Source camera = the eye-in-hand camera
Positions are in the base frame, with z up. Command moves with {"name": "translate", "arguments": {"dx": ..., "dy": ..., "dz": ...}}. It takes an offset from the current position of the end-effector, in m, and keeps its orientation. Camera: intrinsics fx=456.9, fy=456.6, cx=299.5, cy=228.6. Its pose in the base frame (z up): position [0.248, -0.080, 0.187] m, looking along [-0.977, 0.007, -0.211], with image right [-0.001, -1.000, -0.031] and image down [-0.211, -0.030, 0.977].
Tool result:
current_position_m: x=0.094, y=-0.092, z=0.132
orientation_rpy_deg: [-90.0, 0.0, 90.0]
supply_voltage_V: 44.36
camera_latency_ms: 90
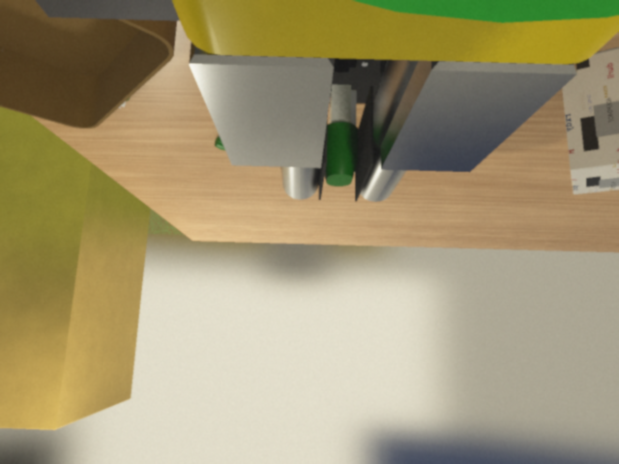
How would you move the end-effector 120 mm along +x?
{"name": "translate", "arguments": {"dx": 0.120, "dy": 0.000, "dz": 0.000}}
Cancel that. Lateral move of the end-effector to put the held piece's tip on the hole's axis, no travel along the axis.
{"name": "translate", "arguments": {"dx": 0.003, "dy": 0.000, "dz": 0.000}}
